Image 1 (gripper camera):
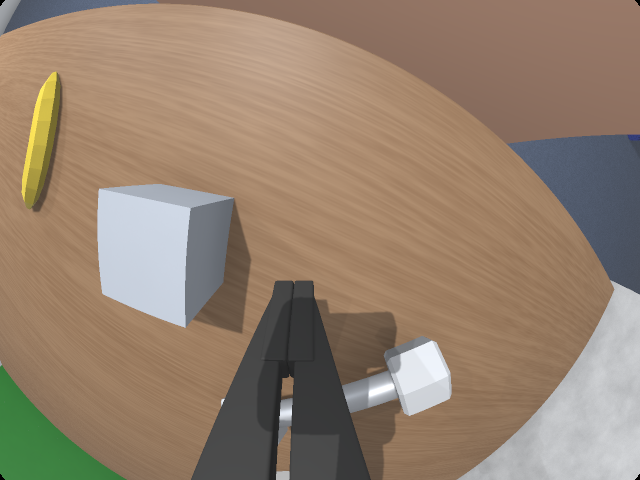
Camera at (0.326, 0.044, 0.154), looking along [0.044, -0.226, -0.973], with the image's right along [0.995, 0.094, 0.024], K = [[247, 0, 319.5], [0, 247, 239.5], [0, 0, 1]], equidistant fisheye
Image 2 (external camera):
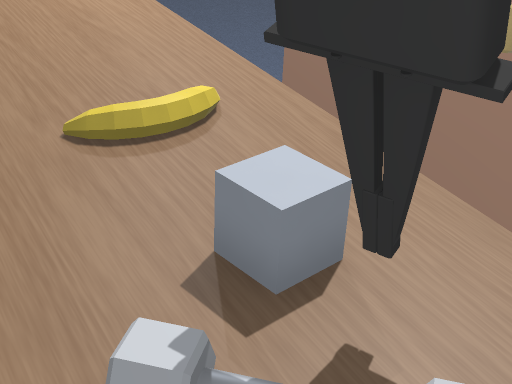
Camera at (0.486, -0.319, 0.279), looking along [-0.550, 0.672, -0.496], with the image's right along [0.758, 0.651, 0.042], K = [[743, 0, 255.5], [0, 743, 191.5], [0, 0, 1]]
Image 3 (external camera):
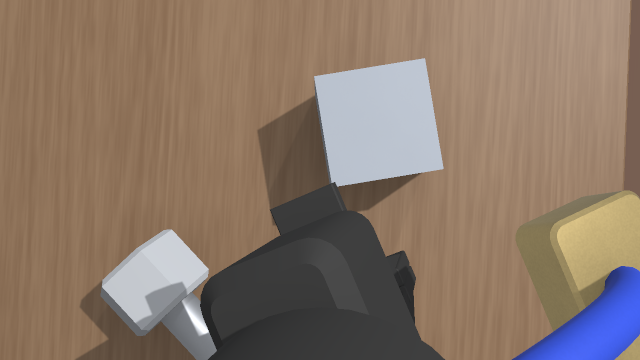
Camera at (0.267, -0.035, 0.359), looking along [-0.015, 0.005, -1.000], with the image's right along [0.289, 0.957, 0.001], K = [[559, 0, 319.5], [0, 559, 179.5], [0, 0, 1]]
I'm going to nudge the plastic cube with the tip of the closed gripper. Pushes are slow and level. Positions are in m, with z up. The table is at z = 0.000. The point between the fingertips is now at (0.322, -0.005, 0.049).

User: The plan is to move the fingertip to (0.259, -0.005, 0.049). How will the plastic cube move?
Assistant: It slides, and turns clockwise by about 15° (seen from above).

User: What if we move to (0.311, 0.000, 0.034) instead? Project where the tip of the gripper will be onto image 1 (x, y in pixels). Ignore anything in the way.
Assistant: (277, 266)

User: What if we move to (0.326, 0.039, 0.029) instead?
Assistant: (312, 192)

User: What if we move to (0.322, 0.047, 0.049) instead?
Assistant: (303, 174)

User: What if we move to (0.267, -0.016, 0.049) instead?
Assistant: (189, 295)

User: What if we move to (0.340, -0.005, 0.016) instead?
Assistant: (329, 269)

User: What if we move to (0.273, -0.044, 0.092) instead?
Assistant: (173, 395)
